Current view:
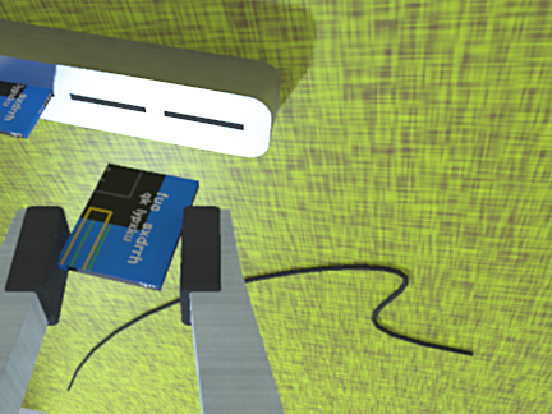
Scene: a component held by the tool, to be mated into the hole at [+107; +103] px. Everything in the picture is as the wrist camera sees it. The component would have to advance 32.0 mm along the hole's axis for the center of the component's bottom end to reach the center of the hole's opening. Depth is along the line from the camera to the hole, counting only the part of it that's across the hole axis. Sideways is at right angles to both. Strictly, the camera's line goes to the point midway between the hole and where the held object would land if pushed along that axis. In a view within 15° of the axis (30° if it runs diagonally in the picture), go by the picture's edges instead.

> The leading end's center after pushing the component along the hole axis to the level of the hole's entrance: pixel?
[188, 90]

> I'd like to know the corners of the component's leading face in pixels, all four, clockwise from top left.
[108, 162], [199, 180], [199, 186], [109, 168]

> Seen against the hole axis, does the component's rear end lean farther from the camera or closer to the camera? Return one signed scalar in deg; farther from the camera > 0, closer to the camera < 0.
-3

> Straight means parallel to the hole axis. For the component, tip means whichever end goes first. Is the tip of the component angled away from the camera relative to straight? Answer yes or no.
yes

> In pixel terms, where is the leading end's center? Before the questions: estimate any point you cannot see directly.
[153, 174]

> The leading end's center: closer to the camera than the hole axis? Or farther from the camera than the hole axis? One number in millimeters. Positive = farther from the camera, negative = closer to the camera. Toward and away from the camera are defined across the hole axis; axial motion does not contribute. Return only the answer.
-20

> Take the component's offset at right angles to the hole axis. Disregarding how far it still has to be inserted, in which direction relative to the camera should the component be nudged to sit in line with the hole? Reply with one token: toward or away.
away

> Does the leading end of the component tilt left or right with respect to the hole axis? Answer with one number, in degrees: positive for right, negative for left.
2

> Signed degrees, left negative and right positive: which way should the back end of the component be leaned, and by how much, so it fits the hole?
+2°

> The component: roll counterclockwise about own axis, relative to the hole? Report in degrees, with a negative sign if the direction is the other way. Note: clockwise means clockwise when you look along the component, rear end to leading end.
0

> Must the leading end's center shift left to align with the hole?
Yes

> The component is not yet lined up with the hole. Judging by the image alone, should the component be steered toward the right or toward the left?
Toward the left

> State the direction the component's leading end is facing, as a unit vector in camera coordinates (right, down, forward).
[0.25, -0.72, 0.64]
